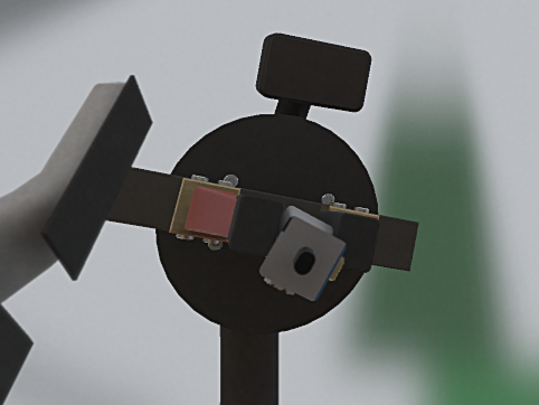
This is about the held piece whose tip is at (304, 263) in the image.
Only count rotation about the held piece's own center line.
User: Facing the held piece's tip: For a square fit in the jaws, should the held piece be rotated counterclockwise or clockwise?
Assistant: counterclockwise
